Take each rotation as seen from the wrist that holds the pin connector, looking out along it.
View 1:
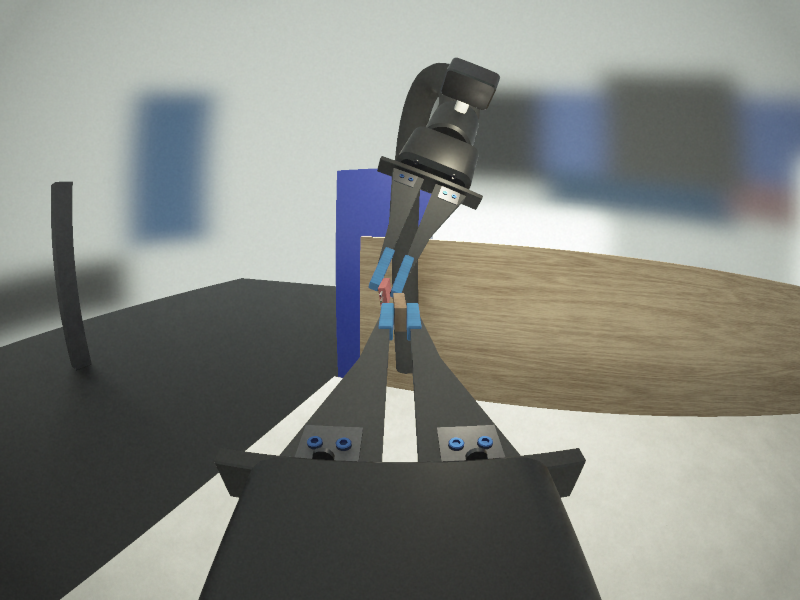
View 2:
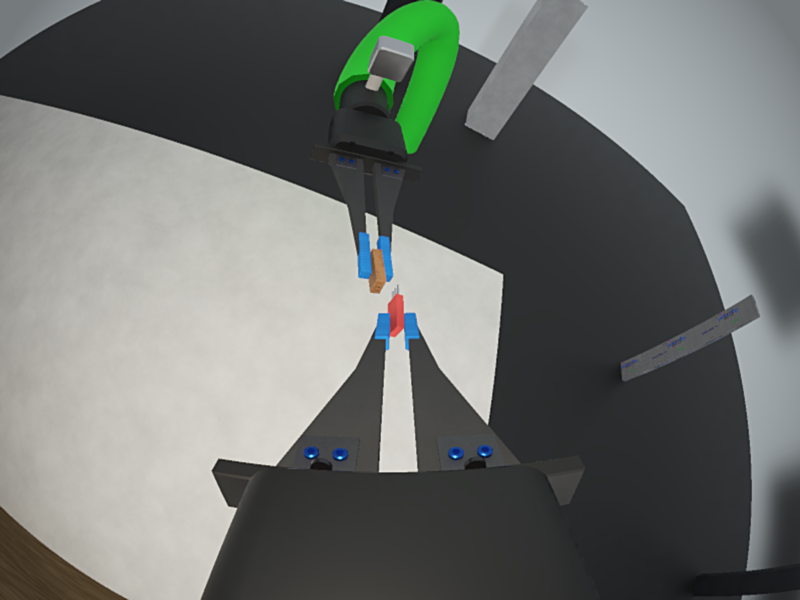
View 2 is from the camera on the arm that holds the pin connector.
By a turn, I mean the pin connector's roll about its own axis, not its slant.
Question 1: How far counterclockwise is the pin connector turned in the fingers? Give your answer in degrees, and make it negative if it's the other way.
-27
